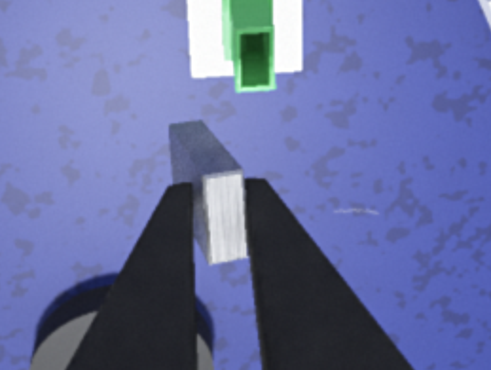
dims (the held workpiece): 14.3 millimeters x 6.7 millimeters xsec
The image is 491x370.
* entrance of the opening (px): [255, 60]
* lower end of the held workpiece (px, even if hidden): [186, 156]
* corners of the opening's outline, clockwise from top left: [239, 33], [269, 32], [270, 85], [241, 87]
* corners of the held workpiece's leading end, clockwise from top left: [170, 125], [198, 122], [202, 186], [175, 191]
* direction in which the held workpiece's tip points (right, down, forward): [-0.29, -0.07, 0.95]
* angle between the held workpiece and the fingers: 20.6°
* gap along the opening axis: 42 mm
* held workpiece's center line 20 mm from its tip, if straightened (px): [188, 221]
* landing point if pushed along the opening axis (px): [184, 59]

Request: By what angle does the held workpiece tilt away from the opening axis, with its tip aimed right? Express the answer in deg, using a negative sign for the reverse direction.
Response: -11.2

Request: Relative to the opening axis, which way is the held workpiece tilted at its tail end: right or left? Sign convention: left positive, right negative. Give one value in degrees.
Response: -11.2

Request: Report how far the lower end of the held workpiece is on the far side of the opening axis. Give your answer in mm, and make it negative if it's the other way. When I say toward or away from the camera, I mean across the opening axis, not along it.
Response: -2

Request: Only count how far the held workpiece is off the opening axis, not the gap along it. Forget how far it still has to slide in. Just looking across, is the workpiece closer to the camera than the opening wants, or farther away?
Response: closer

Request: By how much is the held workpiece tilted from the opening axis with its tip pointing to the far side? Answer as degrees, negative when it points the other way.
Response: 17.4

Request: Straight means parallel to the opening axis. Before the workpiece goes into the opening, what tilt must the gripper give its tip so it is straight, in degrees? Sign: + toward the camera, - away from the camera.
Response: +17.4°
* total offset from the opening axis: 17 mm
